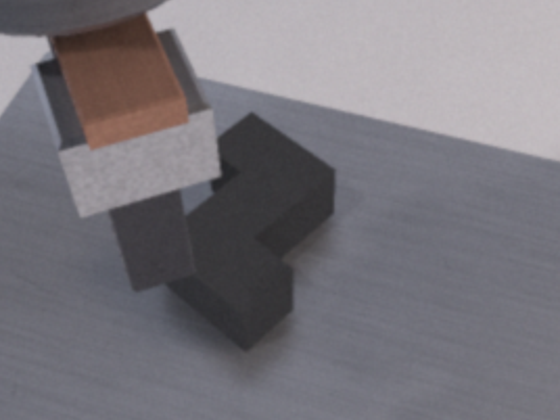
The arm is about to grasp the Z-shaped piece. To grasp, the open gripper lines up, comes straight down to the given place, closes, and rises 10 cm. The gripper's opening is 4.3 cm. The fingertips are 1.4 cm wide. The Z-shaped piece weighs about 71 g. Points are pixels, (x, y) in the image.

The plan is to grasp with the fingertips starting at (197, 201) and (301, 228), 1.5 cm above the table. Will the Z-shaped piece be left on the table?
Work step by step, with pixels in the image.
Way in: clear.
The fingers overlap it by 1.2 cm from their tips.
Width at the pads: 3.2 cm
Once gripped, the pads press on it about 10° from head-on.
Weight: about 71 g
Center of mass: (248, 226), 0.5 cm horizontally from the middle of where it's gripped
The pads can hold that.
Answer: No
